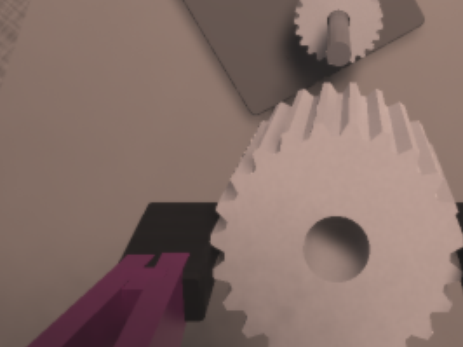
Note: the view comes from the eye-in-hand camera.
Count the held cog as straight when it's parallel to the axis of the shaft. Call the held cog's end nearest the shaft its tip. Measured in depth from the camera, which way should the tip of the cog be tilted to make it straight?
Toward the camera
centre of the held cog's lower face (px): [340, 179]
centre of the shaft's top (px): [339, 54]
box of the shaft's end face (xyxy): [326, 42, 351, 66]
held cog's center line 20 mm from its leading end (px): [337, 236]
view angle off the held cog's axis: 21.2°
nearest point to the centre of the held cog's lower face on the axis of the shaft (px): [340, 178]
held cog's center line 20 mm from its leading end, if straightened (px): [341, 250]
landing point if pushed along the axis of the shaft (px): [339, 54]
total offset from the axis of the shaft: 0.1 mm
